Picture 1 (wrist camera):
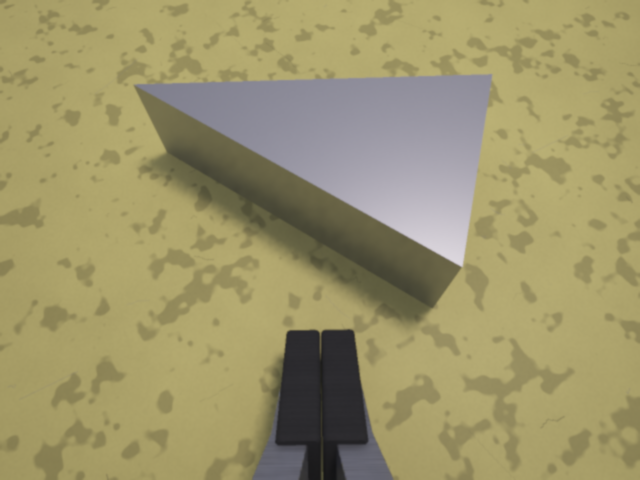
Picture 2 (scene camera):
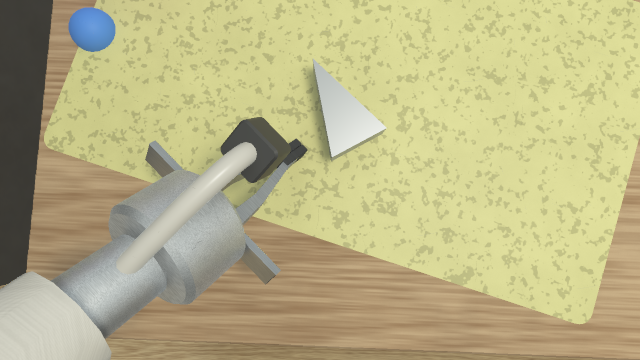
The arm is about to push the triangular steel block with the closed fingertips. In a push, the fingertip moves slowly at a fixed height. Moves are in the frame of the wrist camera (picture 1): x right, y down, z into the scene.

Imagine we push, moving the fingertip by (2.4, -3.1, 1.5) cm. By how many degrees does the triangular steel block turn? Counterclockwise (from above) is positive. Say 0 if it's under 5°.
25
